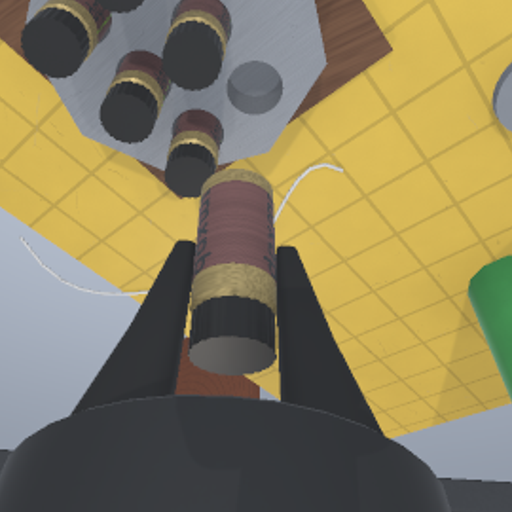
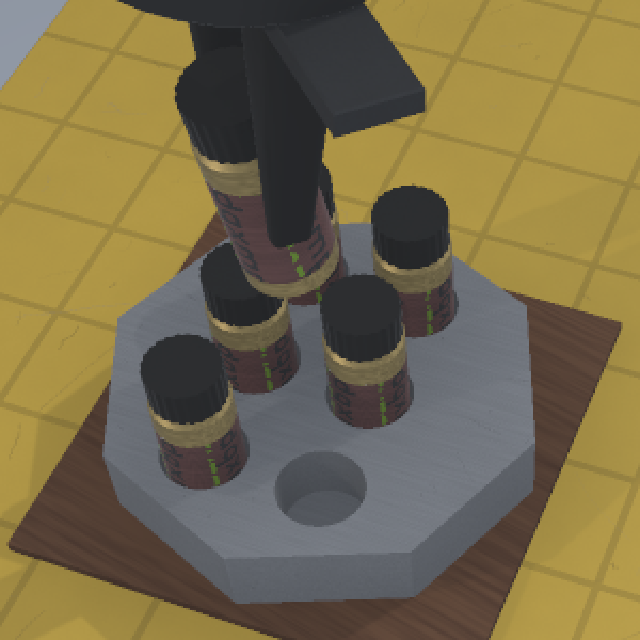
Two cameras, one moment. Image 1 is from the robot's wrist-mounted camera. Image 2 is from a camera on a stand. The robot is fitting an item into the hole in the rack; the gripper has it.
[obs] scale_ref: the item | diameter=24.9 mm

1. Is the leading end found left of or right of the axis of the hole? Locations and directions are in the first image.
left
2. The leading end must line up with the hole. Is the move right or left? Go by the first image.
right
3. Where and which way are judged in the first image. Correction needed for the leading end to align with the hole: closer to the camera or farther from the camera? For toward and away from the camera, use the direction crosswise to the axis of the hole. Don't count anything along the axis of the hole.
farther
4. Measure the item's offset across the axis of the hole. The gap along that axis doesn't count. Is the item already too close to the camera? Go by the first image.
Yes
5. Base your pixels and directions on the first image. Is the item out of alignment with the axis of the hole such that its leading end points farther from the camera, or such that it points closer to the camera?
closer
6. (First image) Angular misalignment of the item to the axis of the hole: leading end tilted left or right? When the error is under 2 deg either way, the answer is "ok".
ok
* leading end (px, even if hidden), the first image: (237, 191)
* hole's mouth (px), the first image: (254, 88)
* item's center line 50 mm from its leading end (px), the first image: (233, 316)
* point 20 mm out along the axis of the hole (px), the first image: (254, 107)
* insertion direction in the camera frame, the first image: [0.05, -0.68, 0.73]
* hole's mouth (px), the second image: (320, 488)
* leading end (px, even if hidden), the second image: (292, 262)
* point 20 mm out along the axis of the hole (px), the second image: (314, 448)
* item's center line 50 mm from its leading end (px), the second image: (241, 125)
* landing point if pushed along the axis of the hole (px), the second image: (325, 469)
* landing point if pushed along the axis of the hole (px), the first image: (244, 80)
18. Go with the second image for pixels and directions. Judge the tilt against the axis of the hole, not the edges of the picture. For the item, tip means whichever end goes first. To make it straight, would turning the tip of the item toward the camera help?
Yes
